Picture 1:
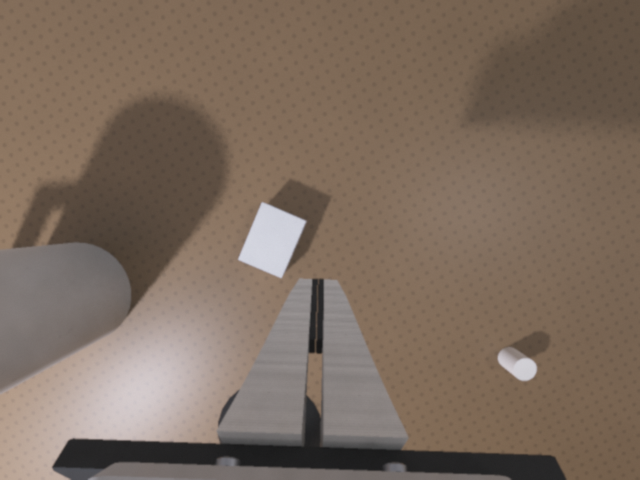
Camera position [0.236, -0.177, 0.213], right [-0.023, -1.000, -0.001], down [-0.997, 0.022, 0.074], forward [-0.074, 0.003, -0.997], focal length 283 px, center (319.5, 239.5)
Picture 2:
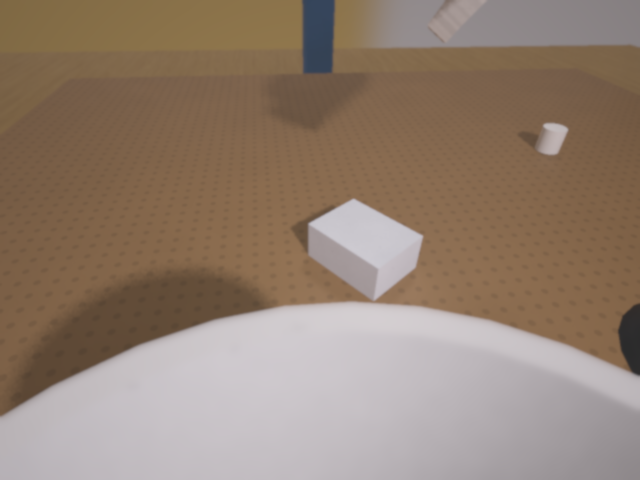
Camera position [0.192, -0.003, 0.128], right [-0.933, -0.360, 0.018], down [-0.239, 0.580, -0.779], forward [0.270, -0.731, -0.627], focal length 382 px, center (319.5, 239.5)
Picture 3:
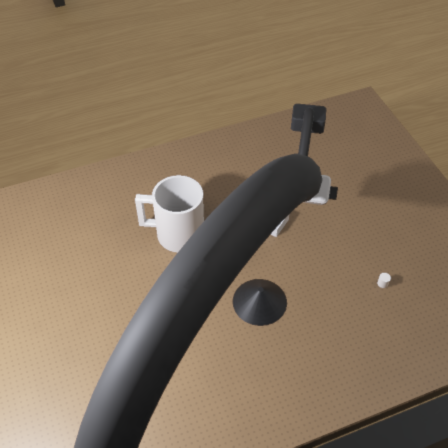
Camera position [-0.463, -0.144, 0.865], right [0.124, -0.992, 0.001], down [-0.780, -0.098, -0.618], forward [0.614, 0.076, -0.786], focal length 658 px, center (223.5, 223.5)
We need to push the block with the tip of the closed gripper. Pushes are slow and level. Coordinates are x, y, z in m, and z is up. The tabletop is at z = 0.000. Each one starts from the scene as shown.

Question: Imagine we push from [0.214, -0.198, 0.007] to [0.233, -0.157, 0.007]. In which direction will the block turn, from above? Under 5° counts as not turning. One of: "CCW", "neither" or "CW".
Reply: CCW

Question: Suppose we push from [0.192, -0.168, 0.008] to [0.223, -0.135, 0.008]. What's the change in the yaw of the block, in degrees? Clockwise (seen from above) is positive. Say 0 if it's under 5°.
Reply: 55

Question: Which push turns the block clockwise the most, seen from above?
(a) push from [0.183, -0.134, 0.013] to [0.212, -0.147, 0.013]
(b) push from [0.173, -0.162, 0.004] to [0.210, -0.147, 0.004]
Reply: (b)
